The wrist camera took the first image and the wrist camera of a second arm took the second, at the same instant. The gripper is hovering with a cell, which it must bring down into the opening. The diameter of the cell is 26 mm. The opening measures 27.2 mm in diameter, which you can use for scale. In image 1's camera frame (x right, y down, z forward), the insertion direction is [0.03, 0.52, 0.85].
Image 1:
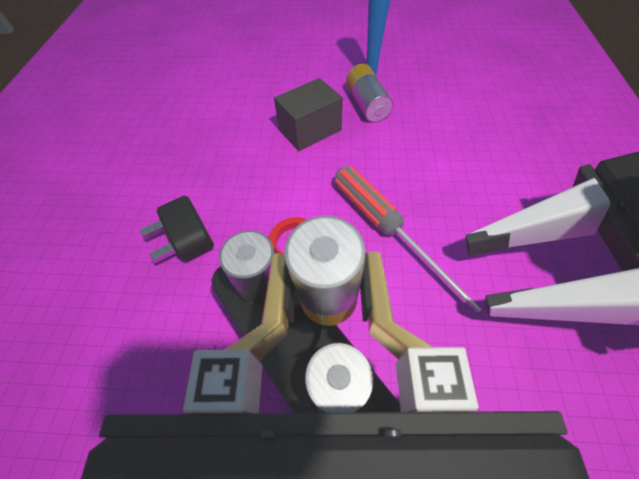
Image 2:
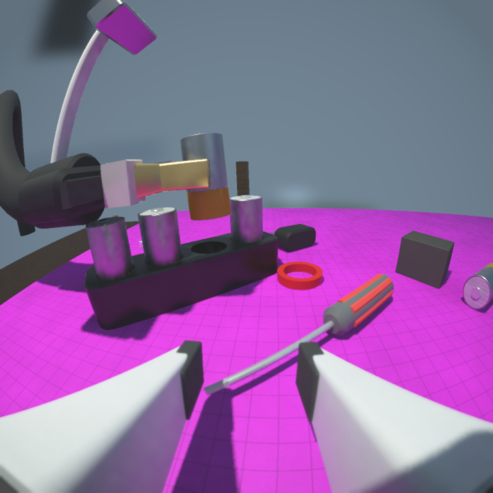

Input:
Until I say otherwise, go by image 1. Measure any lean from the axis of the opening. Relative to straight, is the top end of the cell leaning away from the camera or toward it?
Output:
It leans 4 degrees toward the camera.
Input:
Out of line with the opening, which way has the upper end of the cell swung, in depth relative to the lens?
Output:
Toward the lens
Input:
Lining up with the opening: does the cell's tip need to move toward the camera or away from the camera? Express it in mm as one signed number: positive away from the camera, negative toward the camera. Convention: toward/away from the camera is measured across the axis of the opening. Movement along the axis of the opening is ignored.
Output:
-4.4
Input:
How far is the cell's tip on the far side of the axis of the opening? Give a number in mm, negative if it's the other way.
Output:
4.4
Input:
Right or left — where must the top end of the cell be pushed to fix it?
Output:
It must be pushed to the right.
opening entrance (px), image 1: (294, 330)
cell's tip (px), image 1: (328, 296)
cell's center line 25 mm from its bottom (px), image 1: (327, 277)
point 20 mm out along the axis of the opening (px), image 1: (290, 317)
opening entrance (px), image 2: (208, 247)
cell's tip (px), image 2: (210, 216)
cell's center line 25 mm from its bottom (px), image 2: (205, 176)
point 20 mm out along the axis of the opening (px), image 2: (206, 220)
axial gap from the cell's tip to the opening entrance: 26.9 mm
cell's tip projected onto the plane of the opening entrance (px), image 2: (214, 255)
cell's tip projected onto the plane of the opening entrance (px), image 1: (329, 315)
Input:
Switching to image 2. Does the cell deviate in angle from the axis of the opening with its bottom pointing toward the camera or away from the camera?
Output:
toward
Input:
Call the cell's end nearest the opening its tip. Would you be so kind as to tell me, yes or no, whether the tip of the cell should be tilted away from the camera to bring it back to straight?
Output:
Yes
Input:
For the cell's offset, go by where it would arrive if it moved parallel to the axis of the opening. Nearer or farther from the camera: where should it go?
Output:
farther
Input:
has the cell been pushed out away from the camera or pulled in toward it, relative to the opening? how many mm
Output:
pulled in toward the camera, 18.9 mm
